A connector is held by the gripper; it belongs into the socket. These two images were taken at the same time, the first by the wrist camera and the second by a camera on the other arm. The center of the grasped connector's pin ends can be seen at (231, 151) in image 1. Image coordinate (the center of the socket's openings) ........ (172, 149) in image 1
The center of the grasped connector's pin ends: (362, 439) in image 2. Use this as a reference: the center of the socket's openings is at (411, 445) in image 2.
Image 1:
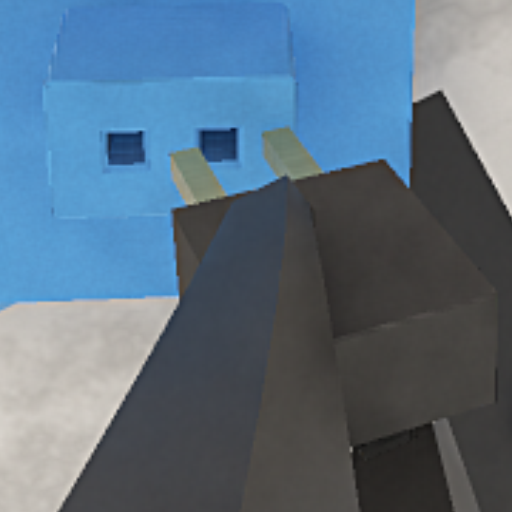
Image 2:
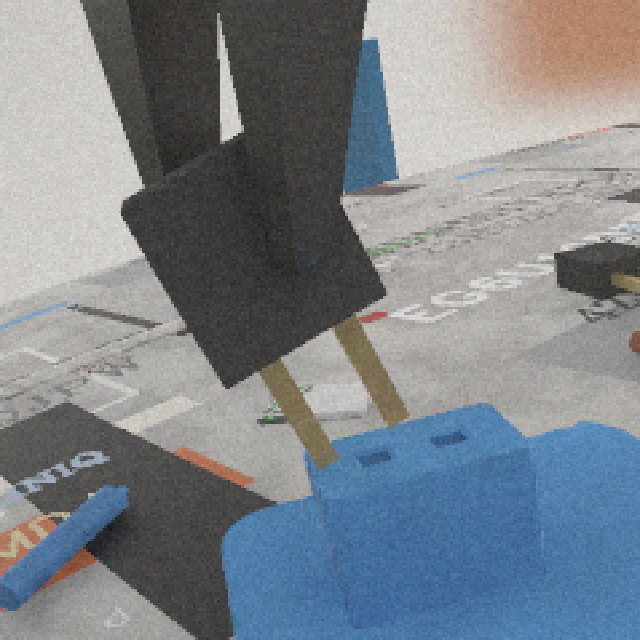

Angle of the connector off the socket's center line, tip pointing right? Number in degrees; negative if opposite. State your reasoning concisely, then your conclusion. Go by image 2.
Tip at (362, 439)
30 mm back along its center line: (261, 265)
If it were straight, that would be at (323, 241)
The difference has a component of 64.2 px left
At about 7.34 px/mm, that's 64.2 / 7.34 = 8.7 mm
Its rear end leans asin(8.7 / 30) = 17° that way, so its tip points right
=> 17

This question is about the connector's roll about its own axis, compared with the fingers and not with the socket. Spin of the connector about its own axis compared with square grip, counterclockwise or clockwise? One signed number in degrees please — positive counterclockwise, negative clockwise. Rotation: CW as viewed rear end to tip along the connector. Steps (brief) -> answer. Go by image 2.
Across its tip, its midline runs from (316, 466) to (407, 411)
Square in the fingers, that would run from (327, 472) to (394, 407)
So it's rolled about 28° clockwise
=> -28

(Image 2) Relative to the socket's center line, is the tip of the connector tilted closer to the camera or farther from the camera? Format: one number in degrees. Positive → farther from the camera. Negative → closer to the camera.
3

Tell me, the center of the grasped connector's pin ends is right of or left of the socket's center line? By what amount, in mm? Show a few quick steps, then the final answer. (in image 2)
Tip at (362, 439), socket at (411, 445)
Gap along the axis ≈ 3.9 mm
Pushed straight in, it lands at (366, 462)
Its miss has a component of 47.4 px left
Scale that way ≈ 6.64 px/mm
Offset = 47.4 / 6.64 = 7.1 mm
=> 7.1 mm left

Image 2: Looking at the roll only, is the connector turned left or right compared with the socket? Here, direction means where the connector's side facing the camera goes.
right

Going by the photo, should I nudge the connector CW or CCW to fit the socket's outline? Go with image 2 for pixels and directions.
Nudge it 2° CW.

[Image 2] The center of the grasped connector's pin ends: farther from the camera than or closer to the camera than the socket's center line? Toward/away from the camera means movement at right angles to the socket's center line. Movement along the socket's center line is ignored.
closer

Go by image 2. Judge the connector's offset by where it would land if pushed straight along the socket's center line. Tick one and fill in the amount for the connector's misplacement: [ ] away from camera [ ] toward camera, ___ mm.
Toward camera, 2.8 mm
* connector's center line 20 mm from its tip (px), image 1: (284, 235)
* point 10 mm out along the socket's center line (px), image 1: (169, 191)
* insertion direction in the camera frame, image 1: [-0.07, -0.34, 0.94]
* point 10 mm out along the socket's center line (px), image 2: (401, 385)
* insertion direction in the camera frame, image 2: [0.13, 0.91, 0.39]
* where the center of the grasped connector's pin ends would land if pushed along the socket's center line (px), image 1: (230, 136)

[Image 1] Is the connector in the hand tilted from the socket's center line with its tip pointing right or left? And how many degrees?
17° left

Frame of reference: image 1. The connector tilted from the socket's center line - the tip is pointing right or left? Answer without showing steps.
left
